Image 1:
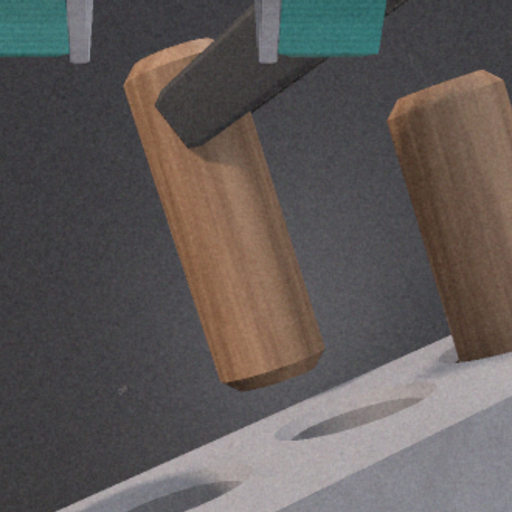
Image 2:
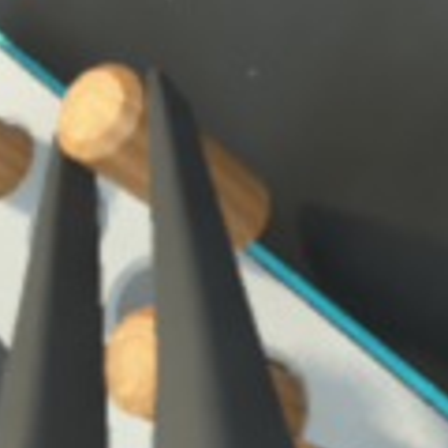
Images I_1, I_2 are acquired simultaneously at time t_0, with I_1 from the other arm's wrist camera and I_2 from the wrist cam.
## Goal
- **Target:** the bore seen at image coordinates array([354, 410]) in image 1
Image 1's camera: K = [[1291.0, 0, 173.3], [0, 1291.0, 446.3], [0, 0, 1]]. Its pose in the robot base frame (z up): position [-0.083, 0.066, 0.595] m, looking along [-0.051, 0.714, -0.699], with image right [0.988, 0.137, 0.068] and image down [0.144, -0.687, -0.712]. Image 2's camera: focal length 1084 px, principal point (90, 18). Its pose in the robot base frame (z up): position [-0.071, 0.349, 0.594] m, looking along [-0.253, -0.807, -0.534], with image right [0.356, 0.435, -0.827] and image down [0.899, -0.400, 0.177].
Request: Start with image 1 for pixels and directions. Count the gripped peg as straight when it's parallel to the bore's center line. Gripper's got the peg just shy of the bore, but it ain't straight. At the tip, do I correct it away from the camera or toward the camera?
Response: Away
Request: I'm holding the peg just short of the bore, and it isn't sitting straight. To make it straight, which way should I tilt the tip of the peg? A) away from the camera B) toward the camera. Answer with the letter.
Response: A
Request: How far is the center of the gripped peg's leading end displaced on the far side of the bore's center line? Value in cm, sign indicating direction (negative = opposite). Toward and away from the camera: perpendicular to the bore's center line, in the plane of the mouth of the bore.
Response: 2.1
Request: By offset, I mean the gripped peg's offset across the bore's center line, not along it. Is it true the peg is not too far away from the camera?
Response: No
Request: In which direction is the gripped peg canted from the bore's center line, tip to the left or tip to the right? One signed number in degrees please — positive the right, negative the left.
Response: 0
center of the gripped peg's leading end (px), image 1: (277, 378)
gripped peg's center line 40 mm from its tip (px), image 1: (183, 87)
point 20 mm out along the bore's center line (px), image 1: (302, 248)
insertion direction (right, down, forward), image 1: [0.32, 0.93, 0.17]
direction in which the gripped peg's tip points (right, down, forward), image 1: [0.32, 0.94, 0.14]
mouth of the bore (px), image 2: (150, 307)
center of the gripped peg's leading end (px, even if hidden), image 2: (234, 214)
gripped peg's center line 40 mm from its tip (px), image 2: (108, 118)
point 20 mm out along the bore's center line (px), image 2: (83, 273)
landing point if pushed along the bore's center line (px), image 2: (244, 220)
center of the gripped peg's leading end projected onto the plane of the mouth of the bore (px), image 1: (284, 402)
